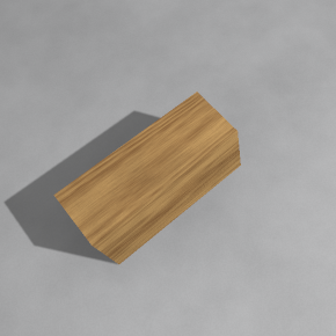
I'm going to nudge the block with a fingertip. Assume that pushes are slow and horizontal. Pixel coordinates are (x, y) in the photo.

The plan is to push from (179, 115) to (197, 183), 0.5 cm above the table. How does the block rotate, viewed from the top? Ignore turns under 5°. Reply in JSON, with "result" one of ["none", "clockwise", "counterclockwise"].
{"result": "clockwise"}
